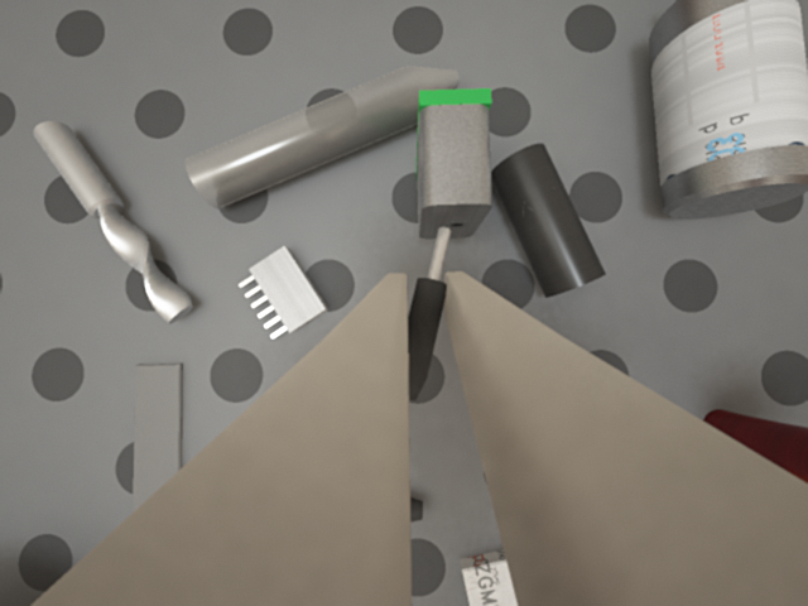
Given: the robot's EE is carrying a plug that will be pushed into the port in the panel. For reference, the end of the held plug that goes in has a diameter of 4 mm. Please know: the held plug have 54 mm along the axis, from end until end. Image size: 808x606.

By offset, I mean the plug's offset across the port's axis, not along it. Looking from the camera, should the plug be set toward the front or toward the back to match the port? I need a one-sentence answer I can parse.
It should be set toward the back.
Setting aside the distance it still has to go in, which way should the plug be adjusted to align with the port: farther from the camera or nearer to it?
Farther
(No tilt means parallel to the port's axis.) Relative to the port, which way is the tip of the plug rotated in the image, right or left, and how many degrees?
Right, 14 degrees
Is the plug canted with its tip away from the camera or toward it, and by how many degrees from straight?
Tip away from the camera, 8°
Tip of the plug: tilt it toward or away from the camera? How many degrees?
Toward, 8°
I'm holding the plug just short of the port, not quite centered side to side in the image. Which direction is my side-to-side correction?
Rightward.
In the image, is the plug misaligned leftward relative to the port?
Yes
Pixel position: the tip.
(445, 228)
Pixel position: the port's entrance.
(456, 224)
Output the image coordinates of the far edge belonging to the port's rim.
(456, 226)
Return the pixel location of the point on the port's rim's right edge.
(463, 224)
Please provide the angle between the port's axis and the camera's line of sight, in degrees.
74
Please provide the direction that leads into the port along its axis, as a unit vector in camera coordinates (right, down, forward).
[-0.02, -1.00, 0.06]
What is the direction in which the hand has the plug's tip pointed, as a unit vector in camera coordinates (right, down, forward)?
[0.24, -0.96, 0.15]
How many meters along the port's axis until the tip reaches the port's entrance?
0.0033 m
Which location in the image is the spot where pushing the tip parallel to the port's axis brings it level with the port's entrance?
(445, 218)
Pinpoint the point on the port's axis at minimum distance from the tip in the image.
(457, 234)
